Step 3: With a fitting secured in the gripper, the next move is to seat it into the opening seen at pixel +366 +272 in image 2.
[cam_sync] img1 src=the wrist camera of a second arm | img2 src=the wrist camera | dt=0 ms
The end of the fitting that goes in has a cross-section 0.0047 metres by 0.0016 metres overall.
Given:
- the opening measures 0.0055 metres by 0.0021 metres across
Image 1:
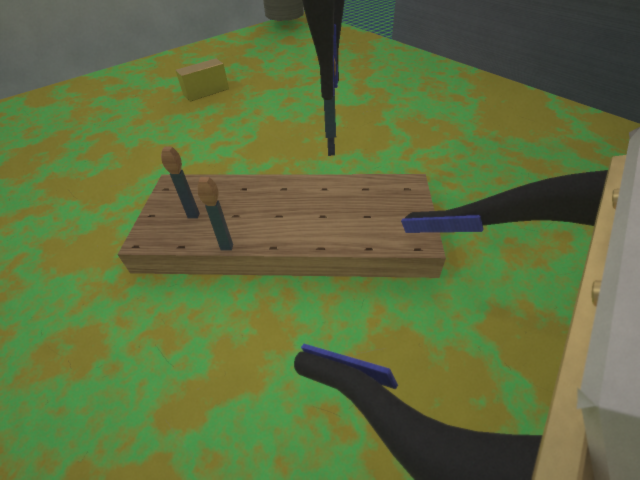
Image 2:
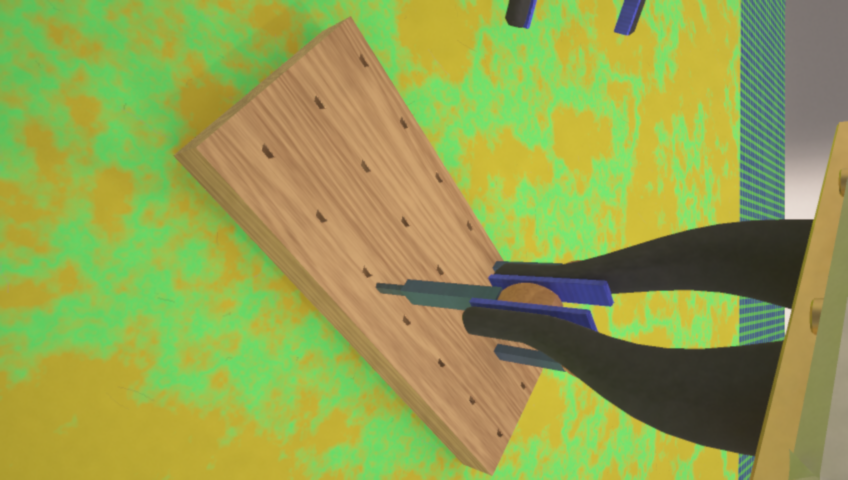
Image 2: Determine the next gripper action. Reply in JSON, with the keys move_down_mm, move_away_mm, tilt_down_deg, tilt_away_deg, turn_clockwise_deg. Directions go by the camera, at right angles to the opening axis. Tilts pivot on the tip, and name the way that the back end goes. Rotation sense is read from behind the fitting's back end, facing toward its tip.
{"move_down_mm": -5.2, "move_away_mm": 10.5, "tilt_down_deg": 0, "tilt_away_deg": -1, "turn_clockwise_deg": 3}
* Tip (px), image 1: (331, 155)
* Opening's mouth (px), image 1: (324, 189)
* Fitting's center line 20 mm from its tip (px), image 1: (330, 128)
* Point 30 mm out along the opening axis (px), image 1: (323, 152)
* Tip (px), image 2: (379, 288)
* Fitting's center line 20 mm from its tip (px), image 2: (422, 293)
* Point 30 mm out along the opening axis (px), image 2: (423, 276)
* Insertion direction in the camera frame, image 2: [-0.70, 0.01, 0.72]
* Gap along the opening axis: 20.5 mm
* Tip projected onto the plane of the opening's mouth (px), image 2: (342, 285)
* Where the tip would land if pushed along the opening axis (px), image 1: (332, 179)
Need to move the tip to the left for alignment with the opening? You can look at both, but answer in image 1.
Yes
